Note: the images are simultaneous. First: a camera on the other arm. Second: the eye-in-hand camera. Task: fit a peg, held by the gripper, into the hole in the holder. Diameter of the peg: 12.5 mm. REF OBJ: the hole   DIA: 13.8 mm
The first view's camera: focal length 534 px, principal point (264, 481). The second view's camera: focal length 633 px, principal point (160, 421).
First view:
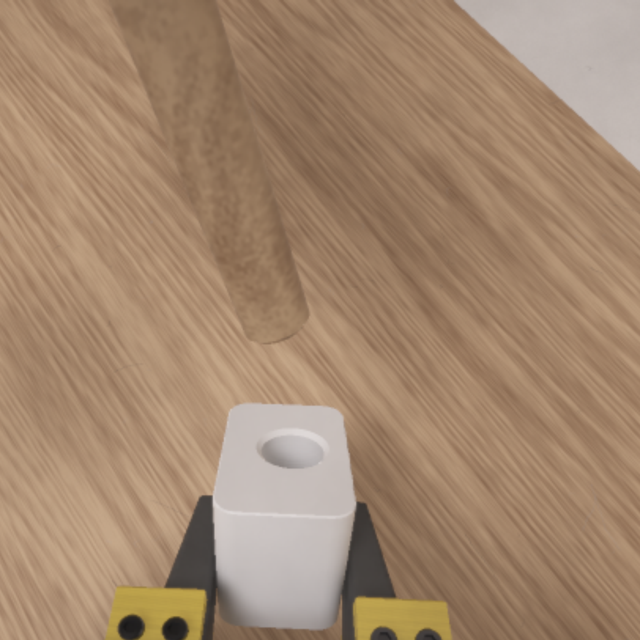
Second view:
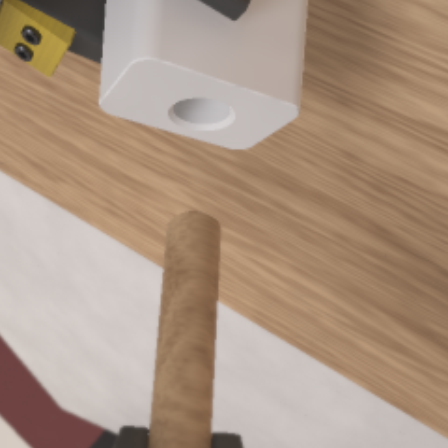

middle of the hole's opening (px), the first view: (292, 447)
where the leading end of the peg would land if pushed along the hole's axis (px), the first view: (274, 451)
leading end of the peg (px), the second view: (194, 225)
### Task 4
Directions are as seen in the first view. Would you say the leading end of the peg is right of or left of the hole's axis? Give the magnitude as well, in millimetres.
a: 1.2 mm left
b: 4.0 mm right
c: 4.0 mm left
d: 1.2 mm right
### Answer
c
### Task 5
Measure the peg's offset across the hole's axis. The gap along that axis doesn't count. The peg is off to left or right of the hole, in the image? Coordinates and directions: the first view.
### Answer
Left
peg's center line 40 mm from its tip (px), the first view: (188, 72)
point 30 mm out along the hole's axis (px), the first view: (301, 312)
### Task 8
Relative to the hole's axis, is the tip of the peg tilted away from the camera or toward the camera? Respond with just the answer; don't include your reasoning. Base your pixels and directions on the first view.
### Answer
away
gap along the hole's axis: 27.7 mm
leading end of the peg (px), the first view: (278, 327)
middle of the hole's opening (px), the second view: (201, 115)
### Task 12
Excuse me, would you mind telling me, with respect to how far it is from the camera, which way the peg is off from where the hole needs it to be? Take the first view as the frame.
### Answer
Too near the camera
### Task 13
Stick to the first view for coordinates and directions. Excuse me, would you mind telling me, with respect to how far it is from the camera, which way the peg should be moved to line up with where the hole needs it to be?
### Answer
Farther from the camera
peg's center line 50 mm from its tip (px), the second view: (180, 428)
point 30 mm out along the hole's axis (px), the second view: (192, 241)
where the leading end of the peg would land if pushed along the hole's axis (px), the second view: (202, 105)
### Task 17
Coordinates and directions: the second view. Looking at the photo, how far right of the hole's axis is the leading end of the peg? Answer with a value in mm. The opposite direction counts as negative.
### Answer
0.1
